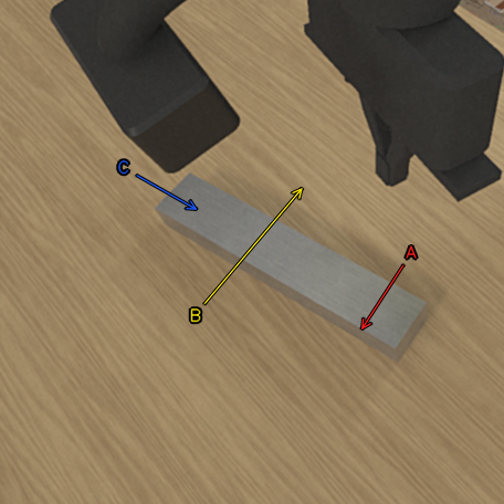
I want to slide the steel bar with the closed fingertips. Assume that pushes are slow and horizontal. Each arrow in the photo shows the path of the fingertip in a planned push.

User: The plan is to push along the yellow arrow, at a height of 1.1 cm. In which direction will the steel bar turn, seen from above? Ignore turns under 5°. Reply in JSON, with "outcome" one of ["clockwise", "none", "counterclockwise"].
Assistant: {"outcome": "clockwise"}
